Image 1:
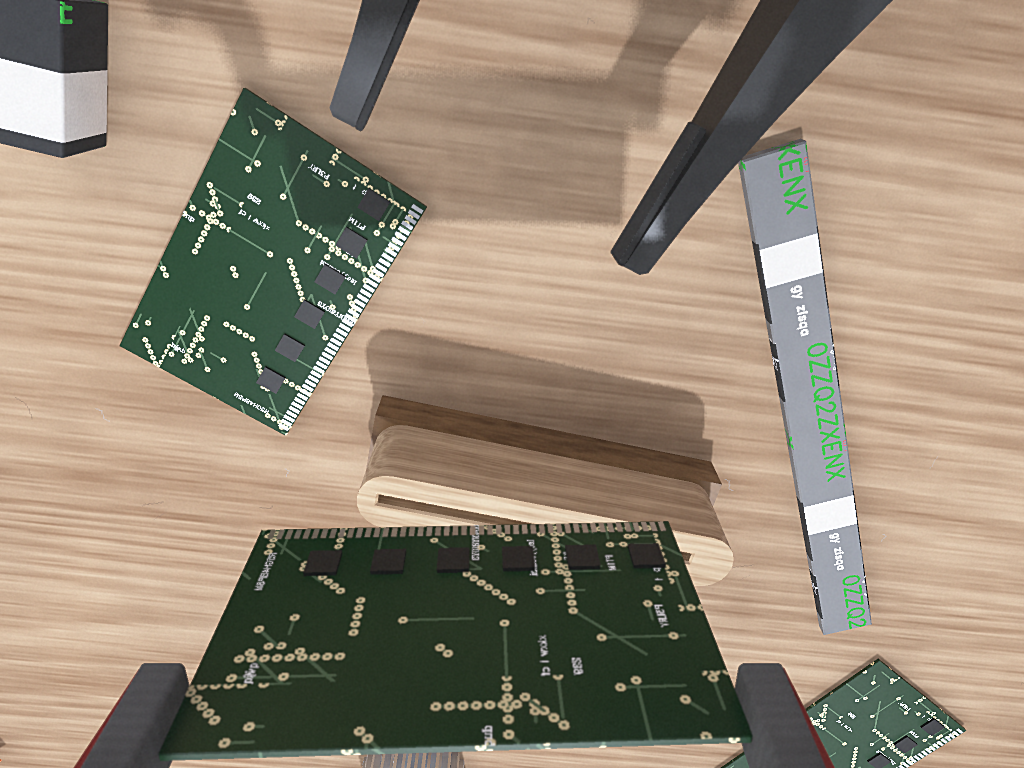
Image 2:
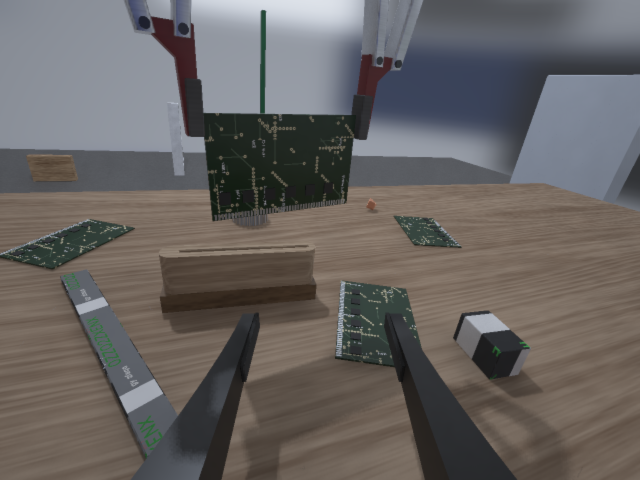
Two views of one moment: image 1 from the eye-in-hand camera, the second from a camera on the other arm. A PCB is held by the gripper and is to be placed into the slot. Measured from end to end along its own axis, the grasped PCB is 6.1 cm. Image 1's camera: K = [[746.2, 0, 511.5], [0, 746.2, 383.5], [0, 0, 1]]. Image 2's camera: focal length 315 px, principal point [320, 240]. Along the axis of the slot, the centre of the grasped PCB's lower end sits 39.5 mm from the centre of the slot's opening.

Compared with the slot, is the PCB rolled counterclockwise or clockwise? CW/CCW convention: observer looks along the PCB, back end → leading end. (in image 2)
Counterclockwise
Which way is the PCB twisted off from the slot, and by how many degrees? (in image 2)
Counterclockwise, 13°
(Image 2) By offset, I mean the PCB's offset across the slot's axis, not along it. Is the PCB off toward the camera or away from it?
toward
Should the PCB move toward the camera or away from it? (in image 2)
away
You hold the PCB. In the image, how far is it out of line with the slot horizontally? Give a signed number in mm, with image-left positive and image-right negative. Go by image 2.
-26.9 mm
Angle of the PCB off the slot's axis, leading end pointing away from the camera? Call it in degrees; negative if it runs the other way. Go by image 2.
2
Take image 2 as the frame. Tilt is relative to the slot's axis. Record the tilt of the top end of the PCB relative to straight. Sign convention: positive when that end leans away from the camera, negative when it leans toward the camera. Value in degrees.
-2°
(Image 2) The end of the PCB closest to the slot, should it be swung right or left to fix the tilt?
It should be swung left.
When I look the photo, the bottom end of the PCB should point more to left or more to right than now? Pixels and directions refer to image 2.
left
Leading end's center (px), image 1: [466, 527]
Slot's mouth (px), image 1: [537, 529]
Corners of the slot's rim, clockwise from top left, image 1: [382, 496], [688, 554], [685, 561], [380, 504]
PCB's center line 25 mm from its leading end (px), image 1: [464, 599]
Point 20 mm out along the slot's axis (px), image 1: [539, 573]
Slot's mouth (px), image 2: [246, 248]
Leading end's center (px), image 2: [285, 211]
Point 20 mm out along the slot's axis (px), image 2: [246, 224]
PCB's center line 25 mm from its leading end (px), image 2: [286, 174]
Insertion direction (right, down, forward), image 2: [-0.09, 0.90, 0.43]
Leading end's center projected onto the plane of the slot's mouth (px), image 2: [283, 262]
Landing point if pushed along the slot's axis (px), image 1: [474, 444]
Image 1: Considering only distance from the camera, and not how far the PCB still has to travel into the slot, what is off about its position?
It is too close to the camera
